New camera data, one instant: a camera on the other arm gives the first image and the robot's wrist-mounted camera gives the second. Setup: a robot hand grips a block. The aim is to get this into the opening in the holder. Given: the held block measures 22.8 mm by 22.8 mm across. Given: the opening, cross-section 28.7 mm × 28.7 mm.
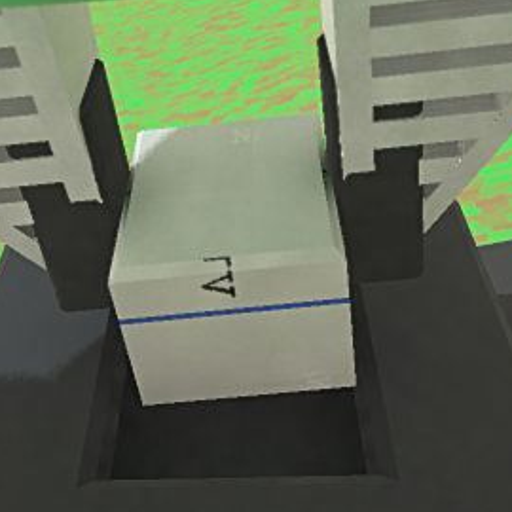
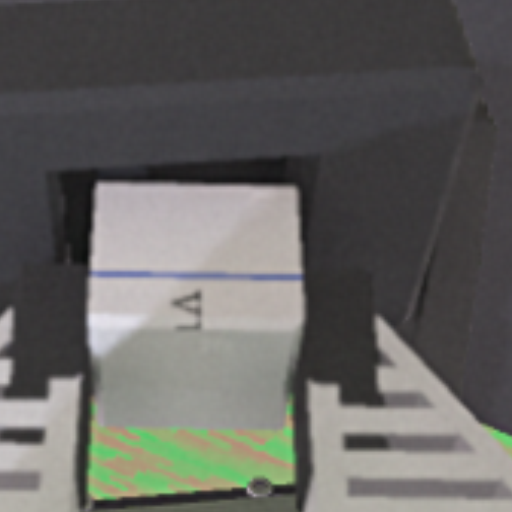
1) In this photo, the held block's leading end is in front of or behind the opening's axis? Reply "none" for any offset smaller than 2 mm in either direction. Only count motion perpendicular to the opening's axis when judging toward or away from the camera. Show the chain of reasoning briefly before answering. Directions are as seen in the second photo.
The second photo: leading end at (194, 242), opening at (181, 250)
The first photo: leading end at (248, 309), opening at (237, 339)
Let g be the gap along the axis, d the offset away from the second photo's camera, and s the offset to the right in the second photo
s ≈ 1.6 mm
In the second photo it looks -0.7 mm out along the axis: 0.78 g + 0.63 d = -0.7
In the first photo it looks 3.2 mm out along the axis: 0.6 g - 0.79 d + 0.08 s = 3.2
Solving: g = 1.4 mm, d = -2.8 mm
So: in front
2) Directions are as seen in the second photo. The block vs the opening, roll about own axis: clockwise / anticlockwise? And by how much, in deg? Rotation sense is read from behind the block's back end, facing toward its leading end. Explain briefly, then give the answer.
Across its leading end, its midline runs from (109, 240) to (278, 244)
Matched to the opening, that would run from (109, 240) to (278, 244)
So it's rolled about 0°
So: 0°
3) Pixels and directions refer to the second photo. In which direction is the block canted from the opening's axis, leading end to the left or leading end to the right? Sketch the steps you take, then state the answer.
Leading end at (194, 242)
20 mm back along its center line: (193, 379)
If it were straight, that would be at (213, 378)
The difference has a component of 19.9 px to the left
At about 8.83 px/mm, that's 19.9 / 8.83 = 2.3 mm
Its back end leans asin(2.3 / 20) = 7° that way, so its leading end points to the right
So: right
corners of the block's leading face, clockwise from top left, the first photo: (170, 250), (323, 235), (346, 383), (154, 401)
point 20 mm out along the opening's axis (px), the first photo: (235, 211)
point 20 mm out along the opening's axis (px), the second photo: (199, 383)
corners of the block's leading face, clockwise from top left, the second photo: (106, 183), (286, 186), (271, 295), (111, 292)
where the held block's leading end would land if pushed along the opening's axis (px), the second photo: (192, 234)
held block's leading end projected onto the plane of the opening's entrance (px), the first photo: (248, 317)
